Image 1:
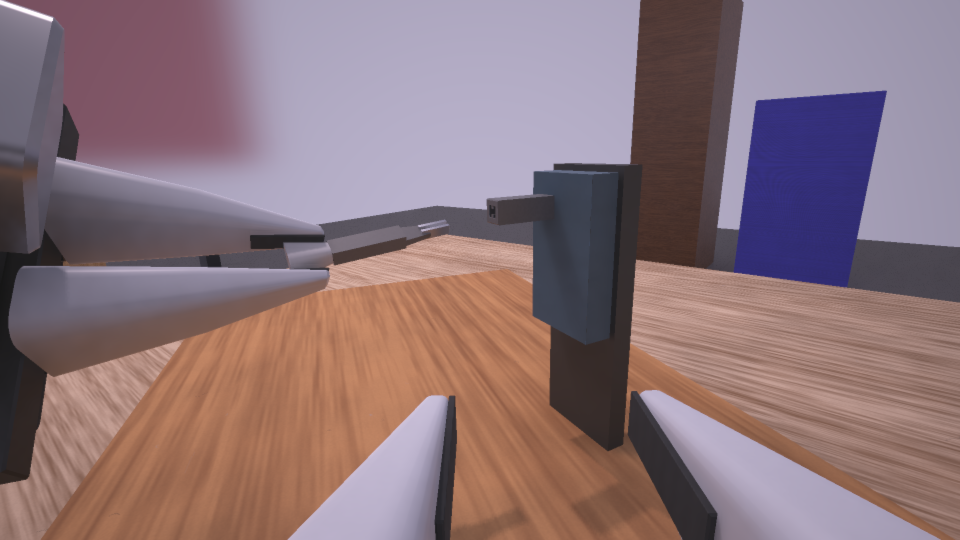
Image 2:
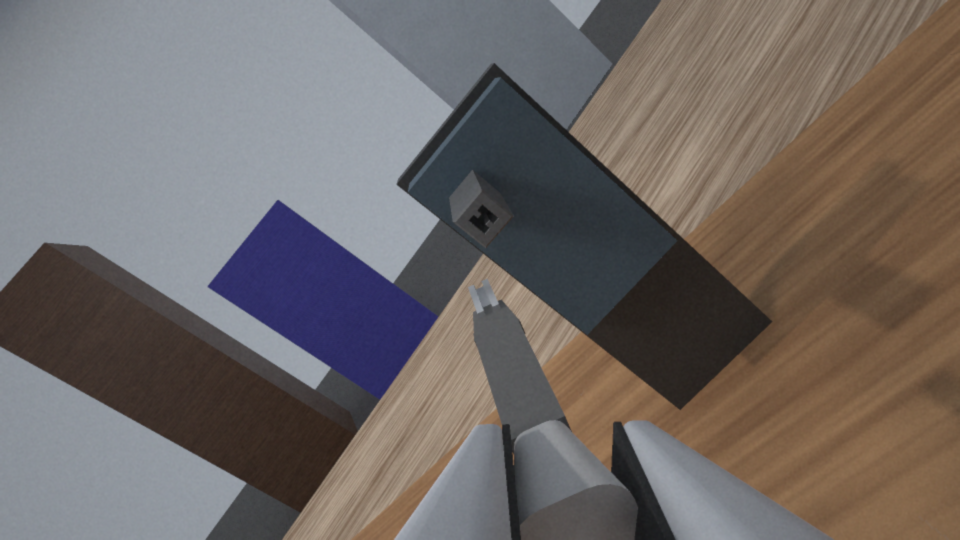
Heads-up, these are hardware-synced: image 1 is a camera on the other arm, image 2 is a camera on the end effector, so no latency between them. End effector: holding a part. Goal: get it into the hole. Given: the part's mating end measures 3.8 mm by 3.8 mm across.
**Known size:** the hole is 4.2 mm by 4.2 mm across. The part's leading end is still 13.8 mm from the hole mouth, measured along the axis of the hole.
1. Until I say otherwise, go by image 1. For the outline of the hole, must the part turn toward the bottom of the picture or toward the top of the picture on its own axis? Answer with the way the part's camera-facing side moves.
up
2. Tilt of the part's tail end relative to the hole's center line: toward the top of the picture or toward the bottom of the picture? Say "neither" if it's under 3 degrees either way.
down
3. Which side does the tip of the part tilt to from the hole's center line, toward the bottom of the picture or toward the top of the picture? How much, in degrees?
up, 6 degrees
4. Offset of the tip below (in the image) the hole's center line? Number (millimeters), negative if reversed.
+3.5
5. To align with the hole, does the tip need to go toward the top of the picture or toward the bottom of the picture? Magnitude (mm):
up, 3.5 mm
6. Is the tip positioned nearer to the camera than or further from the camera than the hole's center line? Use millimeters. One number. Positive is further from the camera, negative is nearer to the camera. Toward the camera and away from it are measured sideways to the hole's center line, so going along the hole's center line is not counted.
+9.1
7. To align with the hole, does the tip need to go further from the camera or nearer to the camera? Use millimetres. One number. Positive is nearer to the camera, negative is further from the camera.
+9.1
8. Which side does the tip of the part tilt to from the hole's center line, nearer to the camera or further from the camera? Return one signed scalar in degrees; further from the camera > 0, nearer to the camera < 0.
-1
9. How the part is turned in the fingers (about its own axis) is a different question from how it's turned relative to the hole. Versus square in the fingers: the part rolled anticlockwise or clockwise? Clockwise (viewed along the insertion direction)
anticlockwise
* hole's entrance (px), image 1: (492, 211)
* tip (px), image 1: (447, 226)
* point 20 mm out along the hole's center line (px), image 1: (439, 217)
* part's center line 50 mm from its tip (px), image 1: (300, 259)
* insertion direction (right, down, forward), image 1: [0.88, -0.15, 0.45]
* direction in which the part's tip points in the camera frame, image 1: [0.87, -0.25, 0.43]
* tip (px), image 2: (481, 291)
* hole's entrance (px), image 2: (483, 219)
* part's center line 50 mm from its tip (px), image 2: (569, 507)
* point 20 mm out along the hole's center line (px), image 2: (494, 248)
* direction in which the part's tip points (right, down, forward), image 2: [-0.17, -0.38, 0.91]
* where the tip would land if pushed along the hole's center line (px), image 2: (475, 266)
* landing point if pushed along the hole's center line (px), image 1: (481, 222)
